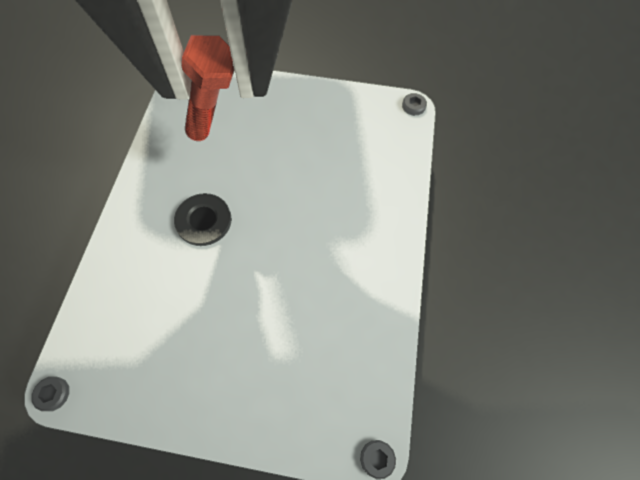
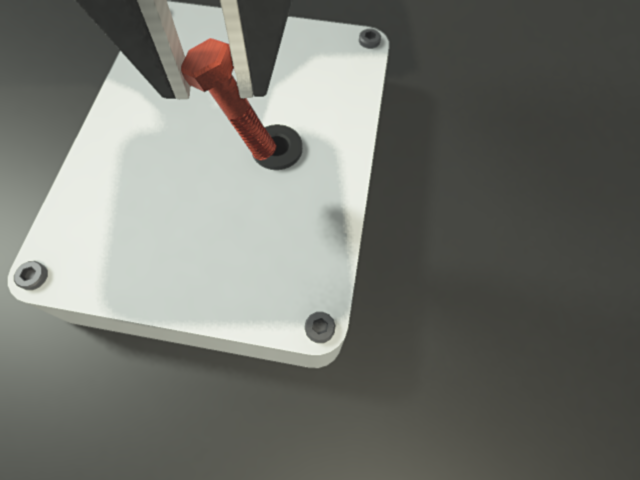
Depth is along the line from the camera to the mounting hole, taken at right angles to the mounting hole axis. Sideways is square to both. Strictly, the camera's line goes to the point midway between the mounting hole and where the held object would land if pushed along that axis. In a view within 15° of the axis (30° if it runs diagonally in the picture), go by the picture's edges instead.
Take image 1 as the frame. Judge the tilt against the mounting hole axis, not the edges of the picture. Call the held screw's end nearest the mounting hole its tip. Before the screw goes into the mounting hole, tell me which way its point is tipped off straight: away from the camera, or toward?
Away
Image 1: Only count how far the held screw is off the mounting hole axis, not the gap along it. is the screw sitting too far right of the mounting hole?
yes
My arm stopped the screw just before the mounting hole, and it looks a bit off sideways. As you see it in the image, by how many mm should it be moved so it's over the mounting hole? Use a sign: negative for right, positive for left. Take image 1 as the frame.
+6.1 mm
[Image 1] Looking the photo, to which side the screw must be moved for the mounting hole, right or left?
Left
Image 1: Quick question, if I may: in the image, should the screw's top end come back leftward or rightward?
It should come back 15° leftward.
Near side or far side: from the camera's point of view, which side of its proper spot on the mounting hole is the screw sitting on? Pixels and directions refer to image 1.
Far side
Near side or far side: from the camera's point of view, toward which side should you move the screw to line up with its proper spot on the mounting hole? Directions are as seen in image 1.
Near side
